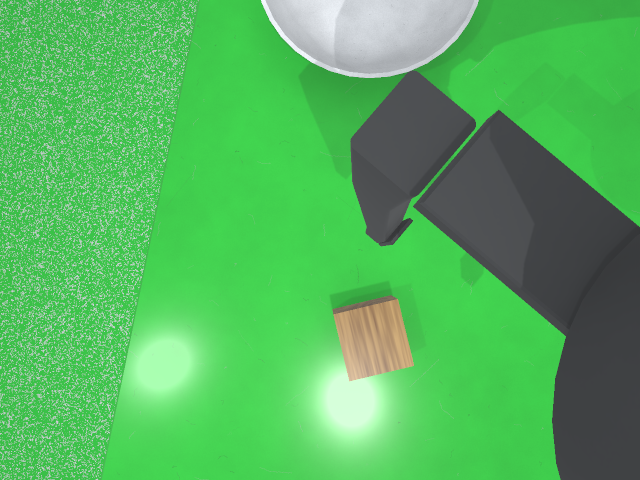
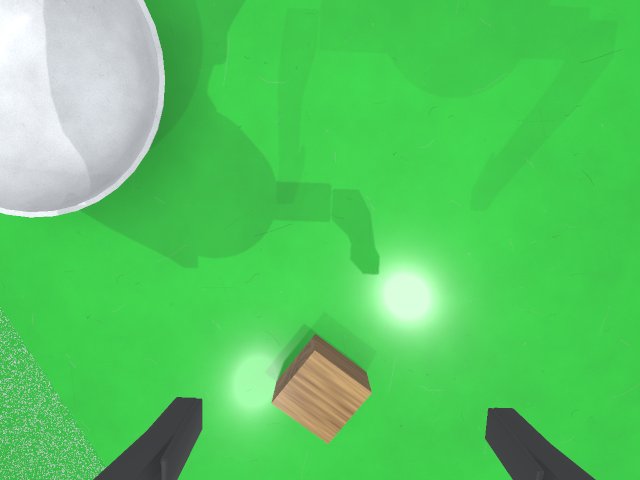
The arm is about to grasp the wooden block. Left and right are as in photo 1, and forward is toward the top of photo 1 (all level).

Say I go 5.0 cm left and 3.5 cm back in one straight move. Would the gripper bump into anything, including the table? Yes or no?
No
